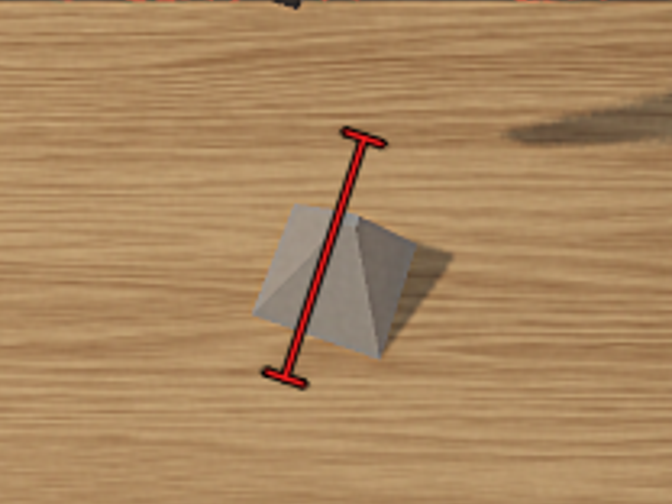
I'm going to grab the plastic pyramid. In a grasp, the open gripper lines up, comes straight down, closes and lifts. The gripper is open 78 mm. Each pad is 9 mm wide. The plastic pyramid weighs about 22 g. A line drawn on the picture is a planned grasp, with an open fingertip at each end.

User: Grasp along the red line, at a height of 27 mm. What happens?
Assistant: It's held firmly, and lifts cleanly.
